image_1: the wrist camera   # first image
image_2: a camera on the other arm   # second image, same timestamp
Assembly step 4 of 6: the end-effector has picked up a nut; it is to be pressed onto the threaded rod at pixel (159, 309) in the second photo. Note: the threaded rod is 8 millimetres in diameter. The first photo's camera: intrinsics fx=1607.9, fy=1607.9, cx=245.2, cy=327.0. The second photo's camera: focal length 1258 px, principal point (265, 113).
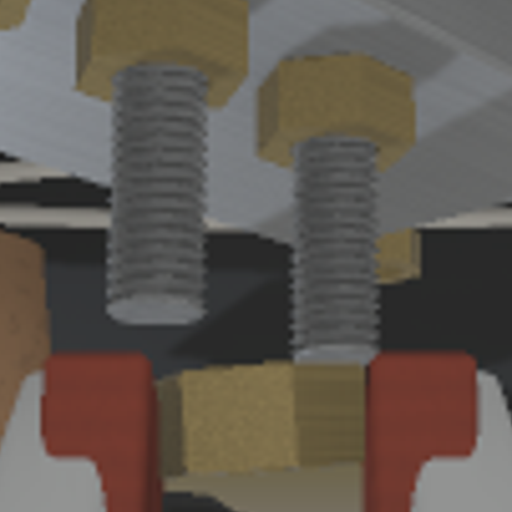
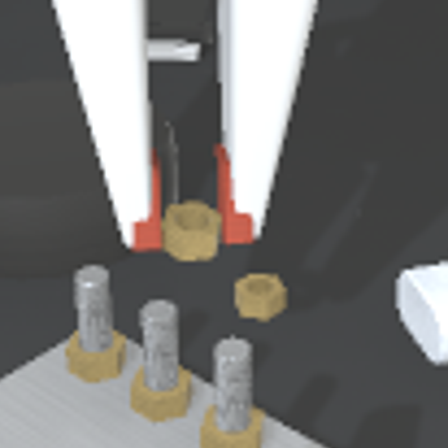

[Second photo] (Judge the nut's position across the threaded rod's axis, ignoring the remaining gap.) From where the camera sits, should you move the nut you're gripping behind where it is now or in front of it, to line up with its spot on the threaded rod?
In front

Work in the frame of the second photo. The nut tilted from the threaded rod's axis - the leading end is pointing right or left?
left

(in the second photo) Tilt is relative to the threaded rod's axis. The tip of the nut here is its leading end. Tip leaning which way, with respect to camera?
Away from the camera.

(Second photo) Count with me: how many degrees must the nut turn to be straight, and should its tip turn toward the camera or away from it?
7.5 degrees, toward the camera.
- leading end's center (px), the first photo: (257, 371)
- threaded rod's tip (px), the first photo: (155, 314)
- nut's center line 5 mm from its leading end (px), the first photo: (262, 444)
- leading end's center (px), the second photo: (190, 243)
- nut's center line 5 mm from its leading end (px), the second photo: (191, 226)
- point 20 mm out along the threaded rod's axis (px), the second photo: (156, 233)
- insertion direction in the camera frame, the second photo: [-0.01, 0.90, 0.44]
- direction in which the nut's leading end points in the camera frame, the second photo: [-0.10, 0.83, 0.54]
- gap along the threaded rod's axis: 7.8 mm
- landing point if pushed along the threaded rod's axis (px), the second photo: (190, 271)
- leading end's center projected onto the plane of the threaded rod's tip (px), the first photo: (257, 262)
